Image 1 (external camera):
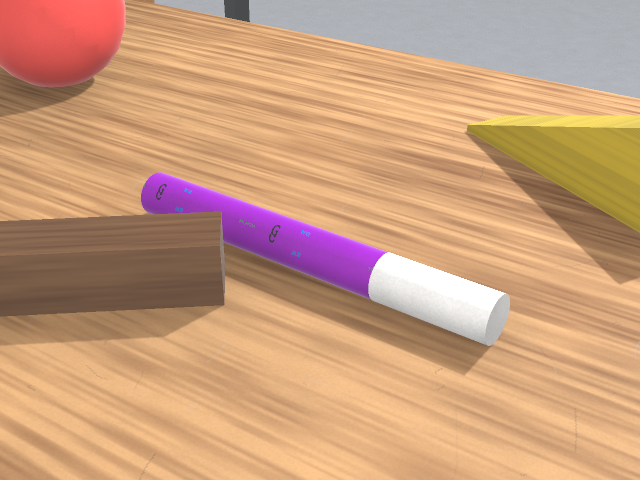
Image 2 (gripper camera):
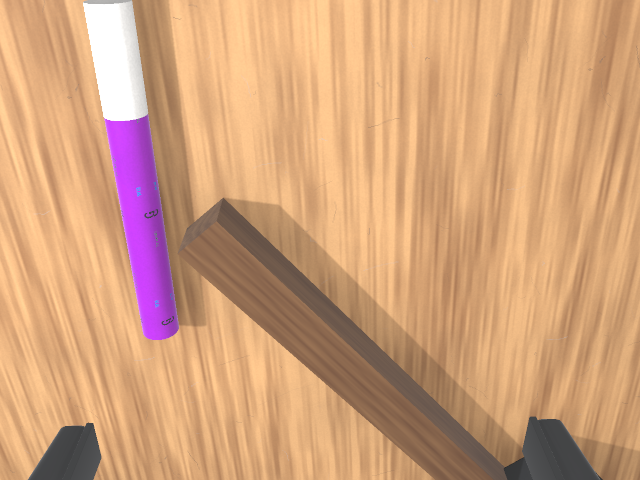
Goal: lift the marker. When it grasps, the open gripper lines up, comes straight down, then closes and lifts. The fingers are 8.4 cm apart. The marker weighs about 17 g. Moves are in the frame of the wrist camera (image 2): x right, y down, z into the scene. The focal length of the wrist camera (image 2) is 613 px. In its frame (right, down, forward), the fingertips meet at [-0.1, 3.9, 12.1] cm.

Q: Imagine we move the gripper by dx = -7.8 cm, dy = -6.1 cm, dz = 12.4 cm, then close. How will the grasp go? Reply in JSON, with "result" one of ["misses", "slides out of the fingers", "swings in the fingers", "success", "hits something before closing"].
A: {"result": "success"}

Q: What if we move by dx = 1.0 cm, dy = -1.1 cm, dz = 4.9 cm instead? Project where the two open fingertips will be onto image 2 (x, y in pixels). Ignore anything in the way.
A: [199, 340] and [503, 336]

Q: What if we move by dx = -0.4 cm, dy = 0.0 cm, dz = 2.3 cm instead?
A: [116, 407] and [474, 402]

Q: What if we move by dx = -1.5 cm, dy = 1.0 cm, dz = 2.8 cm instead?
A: [77, 444] and [424, 439]

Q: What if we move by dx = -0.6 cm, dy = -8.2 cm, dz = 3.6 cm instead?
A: [127, 69] and [457, 67]

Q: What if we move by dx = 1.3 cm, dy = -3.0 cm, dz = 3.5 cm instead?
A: [198, 275] and [528, 272]

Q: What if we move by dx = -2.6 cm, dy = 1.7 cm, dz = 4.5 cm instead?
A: [62, 449] and [374, 444]
